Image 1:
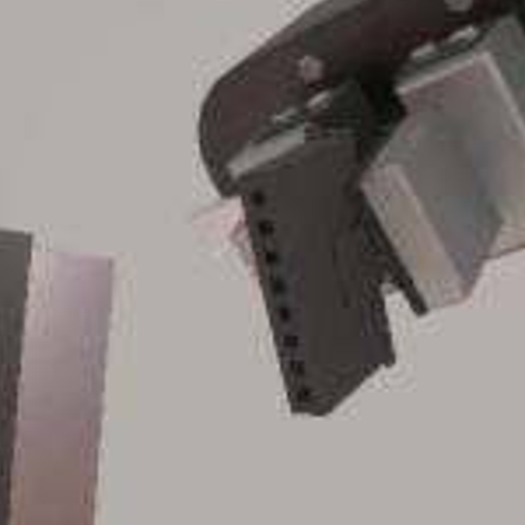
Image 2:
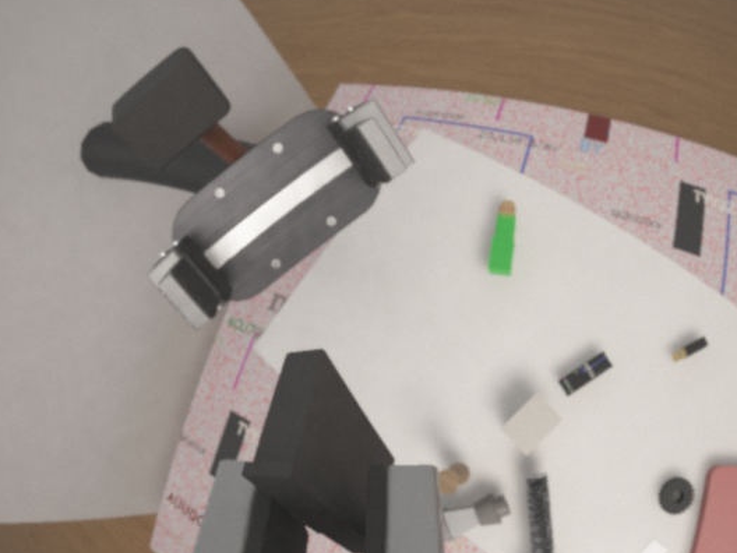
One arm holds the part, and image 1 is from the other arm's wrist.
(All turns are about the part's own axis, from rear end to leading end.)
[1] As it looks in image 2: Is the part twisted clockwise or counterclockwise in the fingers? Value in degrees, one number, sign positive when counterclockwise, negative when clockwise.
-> +15
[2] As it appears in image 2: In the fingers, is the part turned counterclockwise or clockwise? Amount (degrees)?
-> 15 degrees counterclockwise
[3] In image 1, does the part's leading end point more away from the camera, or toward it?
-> toward
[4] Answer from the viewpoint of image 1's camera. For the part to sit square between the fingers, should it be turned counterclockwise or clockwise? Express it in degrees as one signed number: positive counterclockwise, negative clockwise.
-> +15
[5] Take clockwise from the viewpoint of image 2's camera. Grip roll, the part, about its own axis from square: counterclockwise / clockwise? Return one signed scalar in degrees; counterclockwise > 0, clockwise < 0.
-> +15
